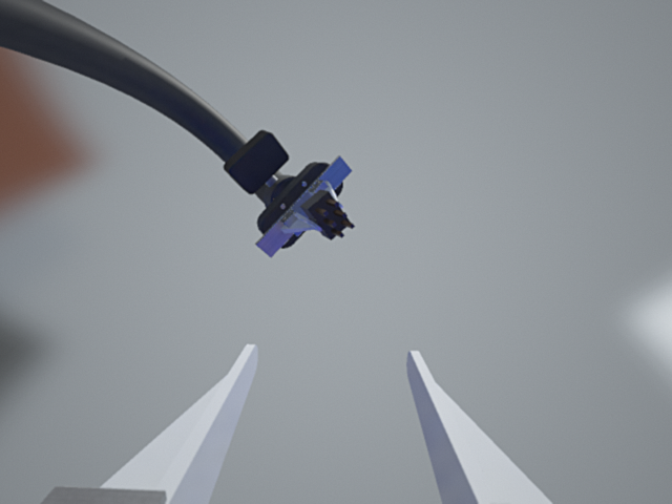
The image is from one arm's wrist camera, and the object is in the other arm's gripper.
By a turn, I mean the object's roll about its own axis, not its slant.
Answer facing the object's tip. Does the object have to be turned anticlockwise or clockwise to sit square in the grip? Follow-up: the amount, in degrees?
7.0° anticlockwise
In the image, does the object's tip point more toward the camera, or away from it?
Toward
